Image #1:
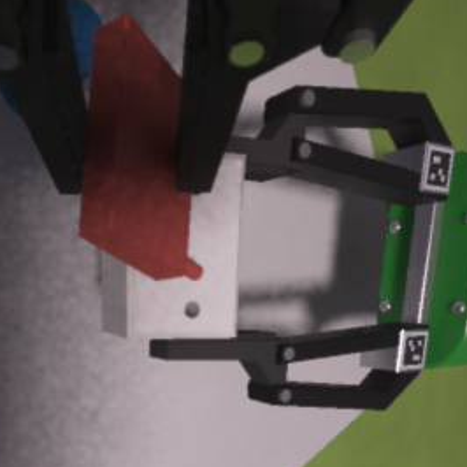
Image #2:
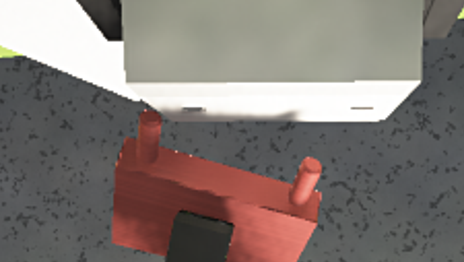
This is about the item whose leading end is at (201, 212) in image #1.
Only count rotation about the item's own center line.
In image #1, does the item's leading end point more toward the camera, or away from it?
away
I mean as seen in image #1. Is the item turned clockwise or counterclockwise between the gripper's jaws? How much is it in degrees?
5° clockwise
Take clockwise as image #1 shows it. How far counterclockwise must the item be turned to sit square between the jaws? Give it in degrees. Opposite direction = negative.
5
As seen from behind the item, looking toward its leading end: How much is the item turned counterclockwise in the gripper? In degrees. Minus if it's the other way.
-5
